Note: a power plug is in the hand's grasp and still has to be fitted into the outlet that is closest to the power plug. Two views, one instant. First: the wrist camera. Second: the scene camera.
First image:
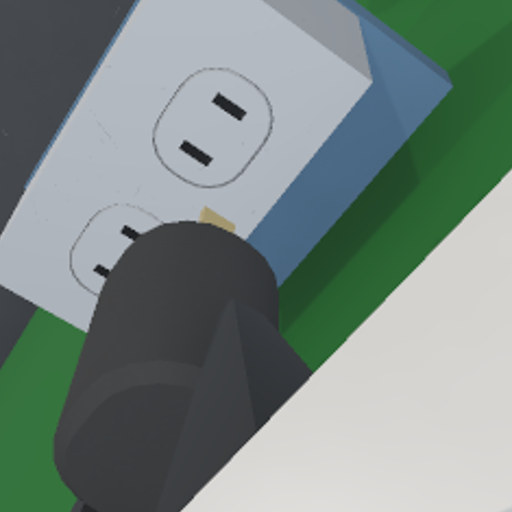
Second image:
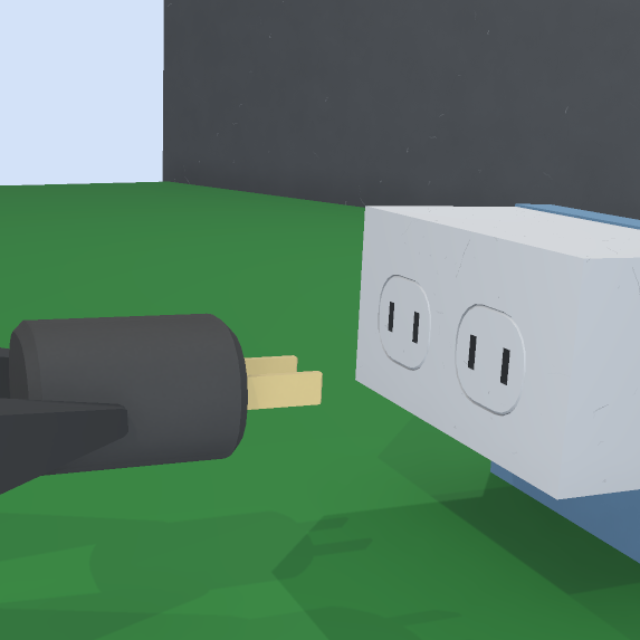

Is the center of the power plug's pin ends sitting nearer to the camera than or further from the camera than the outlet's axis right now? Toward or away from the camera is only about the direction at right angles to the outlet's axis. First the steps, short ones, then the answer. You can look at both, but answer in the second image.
The second image: tip at (308, 379), outlet at (488, 359)
The first image: tip at (198, 243), outlet at (212, 130)
Let g be the gap along the axis, d the offset away from the second image's camera, and s the offset downward in the second image
s ≈ 1.7 mm
In the second image it looks 35.1 mm out along the axis: 0.84 g + 0.53 d = 35.1
In the first image it looks 19.6 mm out along the axis: 0.39 g + 0.91 d + 0.13 s = 19.6
Solving: g = 38.9 mm, d = 4.6 mm
So: Further

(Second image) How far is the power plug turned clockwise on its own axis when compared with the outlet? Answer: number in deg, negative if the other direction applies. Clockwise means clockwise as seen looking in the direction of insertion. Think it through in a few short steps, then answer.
Across its tip, its midline runs from (307, 394) to (309, 363)
Matched to the outlet, that would run from (307, 394) to (309, 363)
So it's rolled about 0°
So: 0

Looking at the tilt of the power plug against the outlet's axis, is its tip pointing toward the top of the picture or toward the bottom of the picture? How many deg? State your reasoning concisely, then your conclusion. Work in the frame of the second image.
Tip at (308, 379)
50 mm back along its center line: (50, 395)
If it were straight, that would be at (50, 395)
The difference has a component of 0.0 px toward the top of the picture
At about 5.6 px/mm, that's 0.0 / 5.6 = 0.0 mm
Its rear end leans asin(0.0 / 50) = 0° that way
So: 0 degrees

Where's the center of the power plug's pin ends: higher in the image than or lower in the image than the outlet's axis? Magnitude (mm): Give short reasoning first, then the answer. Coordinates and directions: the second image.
Tip at (308, 379), outlet at (488, 359)
Gap along the axis ≈ 38.6 mm
Pushed straight in, it lands at (476, 368)
Its miss has a component of 8.3 px toward the bottom of the picture
Scale that way ≈ 4.77 px/mm
Offset = 8.3 / 4.77 = 1.7 mm
So: Lower, 1.7 mm

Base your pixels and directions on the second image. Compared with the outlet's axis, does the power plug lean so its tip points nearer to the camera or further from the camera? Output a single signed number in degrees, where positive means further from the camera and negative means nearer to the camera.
0

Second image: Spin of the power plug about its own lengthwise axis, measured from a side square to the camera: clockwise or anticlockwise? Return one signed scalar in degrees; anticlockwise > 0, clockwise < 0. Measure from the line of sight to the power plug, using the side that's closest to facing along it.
-16
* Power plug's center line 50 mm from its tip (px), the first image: (166, 434)
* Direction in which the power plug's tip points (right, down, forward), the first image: [0.04, -0.58, 0.81]
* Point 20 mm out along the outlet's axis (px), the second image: (402, 364)
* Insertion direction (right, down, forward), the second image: [0.92, -0.06, 0.39]
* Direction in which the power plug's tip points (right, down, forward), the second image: [0.92, -0.06, 0.39]
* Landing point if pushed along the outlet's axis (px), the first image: (213, 152)
